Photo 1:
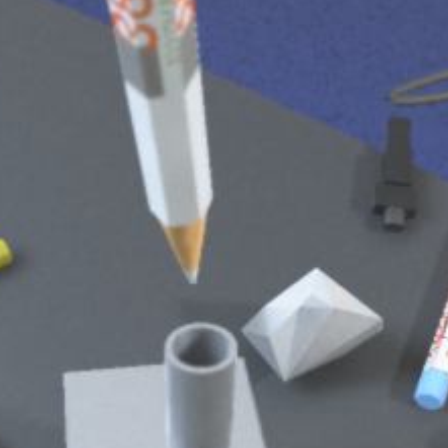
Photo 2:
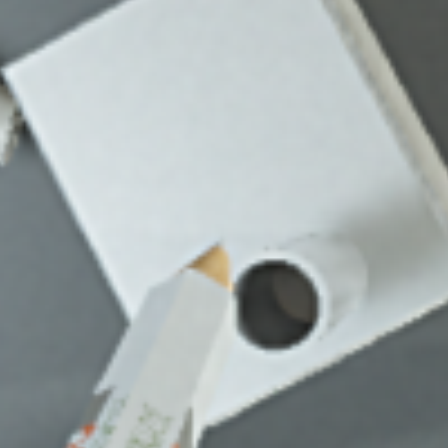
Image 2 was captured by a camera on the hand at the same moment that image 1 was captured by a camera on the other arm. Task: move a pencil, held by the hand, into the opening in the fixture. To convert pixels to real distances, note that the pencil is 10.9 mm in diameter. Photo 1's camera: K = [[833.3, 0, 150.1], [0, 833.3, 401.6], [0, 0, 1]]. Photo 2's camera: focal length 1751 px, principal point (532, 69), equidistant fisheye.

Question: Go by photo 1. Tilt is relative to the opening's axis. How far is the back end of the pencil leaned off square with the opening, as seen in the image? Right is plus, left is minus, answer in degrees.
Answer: -5°

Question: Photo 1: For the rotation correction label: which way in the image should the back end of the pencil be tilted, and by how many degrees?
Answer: Right, 5°

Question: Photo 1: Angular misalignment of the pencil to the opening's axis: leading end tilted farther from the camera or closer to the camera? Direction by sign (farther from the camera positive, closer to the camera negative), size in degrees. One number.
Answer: 16

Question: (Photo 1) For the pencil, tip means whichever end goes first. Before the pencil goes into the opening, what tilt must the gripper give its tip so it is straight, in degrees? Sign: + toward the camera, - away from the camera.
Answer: +16°

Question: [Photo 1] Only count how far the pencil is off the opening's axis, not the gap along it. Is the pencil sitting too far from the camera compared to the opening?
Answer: Yes

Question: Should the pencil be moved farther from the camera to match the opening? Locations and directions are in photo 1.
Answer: No
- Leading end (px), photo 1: (192, 282)
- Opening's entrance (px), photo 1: (201, 347)
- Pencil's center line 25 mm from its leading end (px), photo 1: (180, 197)
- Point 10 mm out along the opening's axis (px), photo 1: (202, 308)
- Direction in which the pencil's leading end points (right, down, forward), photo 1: [0.13, 0.46, 0.88]
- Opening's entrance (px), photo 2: (274, 305)
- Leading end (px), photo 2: (223, 242)
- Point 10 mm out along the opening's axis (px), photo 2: (263, 312)
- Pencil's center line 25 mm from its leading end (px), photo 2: (189, 319)
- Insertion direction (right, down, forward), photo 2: [-0.01, 0.05, 1.00]
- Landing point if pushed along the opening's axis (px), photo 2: (235, 239)
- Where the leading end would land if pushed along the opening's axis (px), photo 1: (192, 315)

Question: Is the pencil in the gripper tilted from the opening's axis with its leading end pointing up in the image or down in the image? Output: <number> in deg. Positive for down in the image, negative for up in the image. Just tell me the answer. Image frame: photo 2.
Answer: -17

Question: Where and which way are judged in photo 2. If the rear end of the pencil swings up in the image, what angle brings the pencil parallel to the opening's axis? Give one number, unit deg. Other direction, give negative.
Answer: 17
